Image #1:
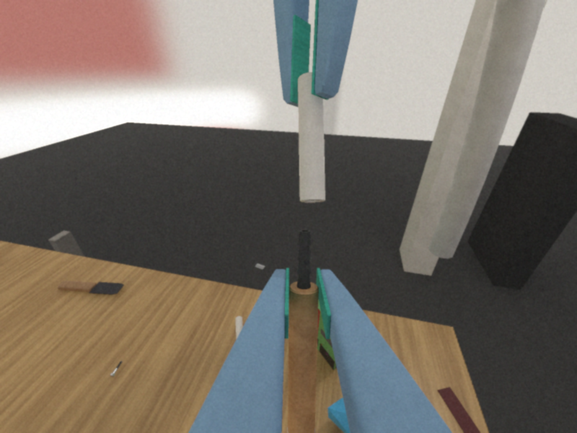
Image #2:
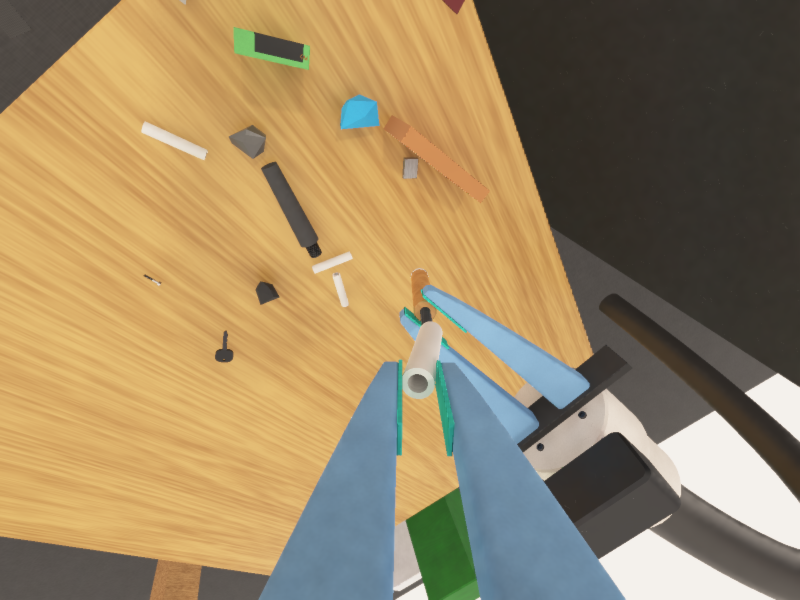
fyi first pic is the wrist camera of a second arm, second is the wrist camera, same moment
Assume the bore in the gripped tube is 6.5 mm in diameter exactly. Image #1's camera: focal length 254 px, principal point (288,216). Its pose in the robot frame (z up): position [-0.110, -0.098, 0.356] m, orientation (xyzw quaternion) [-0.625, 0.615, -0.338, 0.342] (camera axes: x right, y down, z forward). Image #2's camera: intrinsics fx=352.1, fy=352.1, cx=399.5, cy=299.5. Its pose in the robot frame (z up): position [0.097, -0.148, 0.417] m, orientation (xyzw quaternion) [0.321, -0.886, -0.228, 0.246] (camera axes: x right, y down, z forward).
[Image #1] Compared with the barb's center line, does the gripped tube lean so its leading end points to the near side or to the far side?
near side
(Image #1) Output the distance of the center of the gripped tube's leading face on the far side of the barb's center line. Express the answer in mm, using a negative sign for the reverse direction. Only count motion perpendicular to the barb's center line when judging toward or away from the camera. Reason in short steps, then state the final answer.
Image #1: leading end at (312,201), barb at (304,230)
Image #2: leading end at (430,332), barb at (428,329)
Let g be the gap along the axis, d the offset away from image #1's camera, and s the offset to the right in image #1
s ≈ 3.1 mm
In image #1 it looks 12.7 mm out along the axis: 0.98 g + 0.2 d = 12.7
In image #2 it looks 1.4 mm out along the axis: 0.41 g - 0.76 d - 0.5 s = 1.4
Solving: g = 12.4 mm, d = 2.8 mm
So: +2.8
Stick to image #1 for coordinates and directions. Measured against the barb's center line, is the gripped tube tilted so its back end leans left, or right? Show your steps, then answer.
Leading end at (312,201)
50 mm back along its center line: (310,86)
If it were straight, that would be at (315,75)
The difference has a component of 4.6 px left
At about 2.41 px/mm, that's 4.6 / 2.41 = 1.9 mm
Its back end leans asin(1.9 / 50) = 2° that way, so its leading end points right
So: left
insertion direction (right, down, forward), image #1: [-0.01, 0.99, 0.15]
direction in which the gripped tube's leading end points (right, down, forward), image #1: [0.02, 1.00, -0.04]
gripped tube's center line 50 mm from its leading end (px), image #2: (418,379)
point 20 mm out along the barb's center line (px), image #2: (431,348)
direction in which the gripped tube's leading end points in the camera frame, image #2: [0.16, -0.22, 0.96]
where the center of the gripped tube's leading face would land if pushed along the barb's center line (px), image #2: (428,322)
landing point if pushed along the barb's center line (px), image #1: (311,229)
